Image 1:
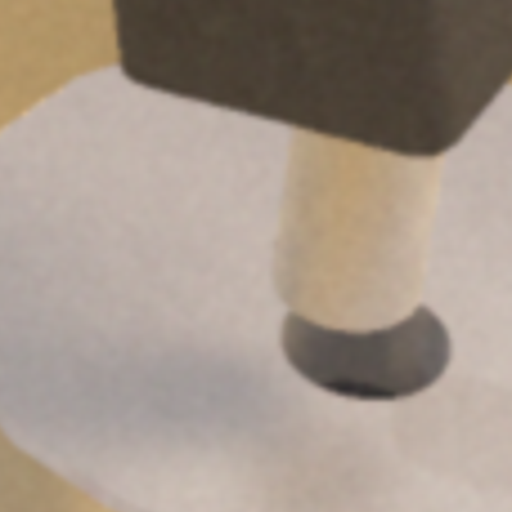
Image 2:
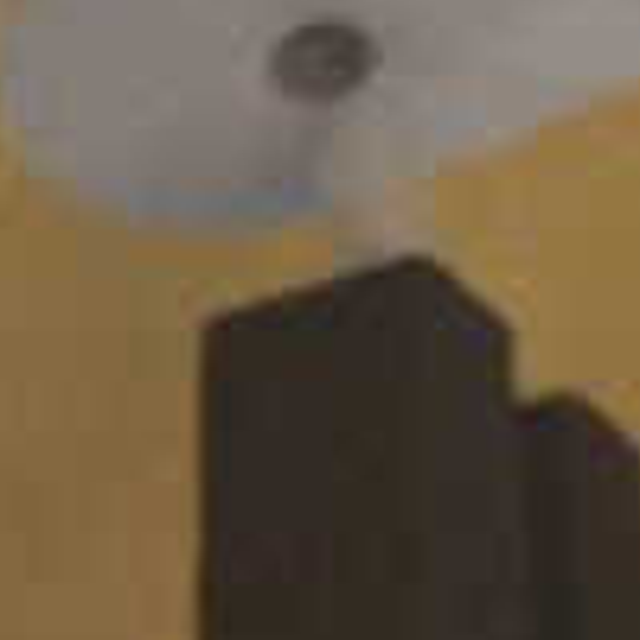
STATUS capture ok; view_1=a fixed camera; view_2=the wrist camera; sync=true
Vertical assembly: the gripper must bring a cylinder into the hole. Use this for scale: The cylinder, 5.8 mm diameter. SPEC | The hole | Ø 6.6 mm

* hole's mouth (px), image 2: (321, 63)
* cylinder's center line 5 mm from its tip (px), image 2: (377, 225)
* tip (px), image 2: (364, 159)

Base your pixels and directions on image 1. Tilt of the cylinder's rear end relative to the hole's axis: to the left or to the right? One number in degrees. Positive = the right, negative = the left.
1.0

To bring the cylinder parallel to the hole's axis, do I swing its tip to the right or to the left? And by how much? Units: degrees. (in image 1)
1.0° right
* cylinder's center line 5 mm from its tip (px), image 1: (361, 180)
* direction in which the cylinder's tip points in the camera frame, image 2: [-0.12, -0.78, 0.61]

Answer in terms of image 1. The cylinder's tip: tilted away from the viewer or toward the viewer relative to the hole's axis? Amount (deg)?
2.4° toward

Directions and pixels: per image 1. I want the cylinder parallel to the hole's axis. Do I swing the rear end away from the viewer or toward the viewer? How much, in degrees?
2.4° toward
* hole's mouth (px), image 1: (365, 341)
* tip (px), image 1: (346, 281)
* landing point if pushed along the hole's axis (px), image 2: (348, 88)
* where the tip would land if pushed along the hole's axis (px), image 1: (332, 384)

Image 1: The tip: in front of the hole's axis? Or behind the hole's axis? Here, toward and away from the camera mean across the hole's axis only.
in front

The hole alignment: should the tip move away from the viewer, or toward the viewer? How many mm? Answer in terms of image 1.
2.7 mm away

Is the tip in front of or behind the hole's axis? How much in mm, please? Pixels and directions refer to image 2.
2.6 mm behind

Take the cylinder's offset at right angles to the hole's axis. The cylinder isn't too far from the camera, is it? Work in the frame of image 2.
Yes, it is.
